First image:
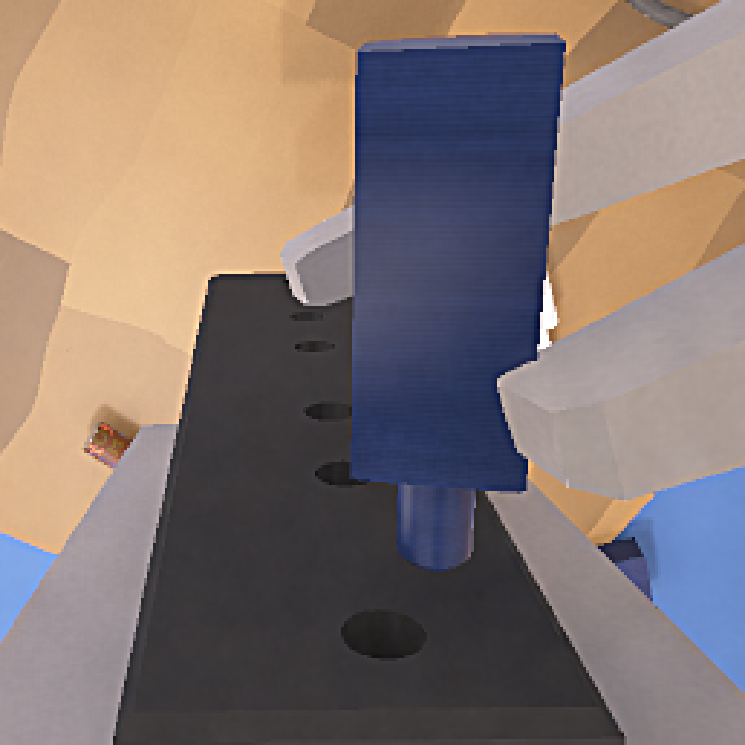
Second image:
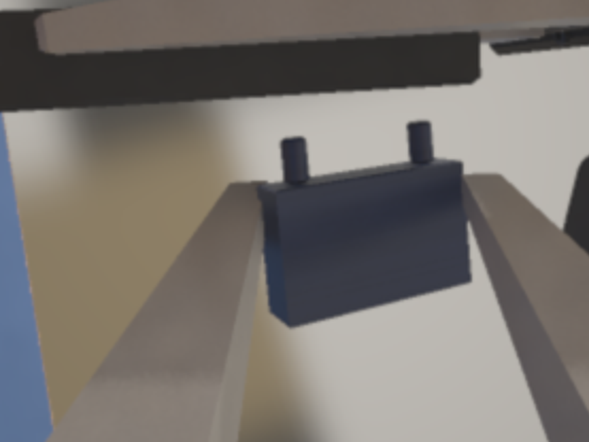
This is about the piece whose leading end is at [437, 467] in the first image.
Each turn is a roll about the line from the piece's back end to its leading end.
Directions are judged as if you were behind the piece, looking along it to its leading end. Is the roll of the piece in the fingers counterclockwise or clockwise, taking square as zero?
clockwise

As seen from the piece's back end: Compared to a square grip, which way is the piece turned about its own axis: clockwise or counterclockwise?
clockwise

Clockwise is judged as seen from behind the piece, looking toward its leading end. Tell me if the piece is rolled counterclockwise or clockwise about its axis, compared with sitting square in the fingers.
clockwise

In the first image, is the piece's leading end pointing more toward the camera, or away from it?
away
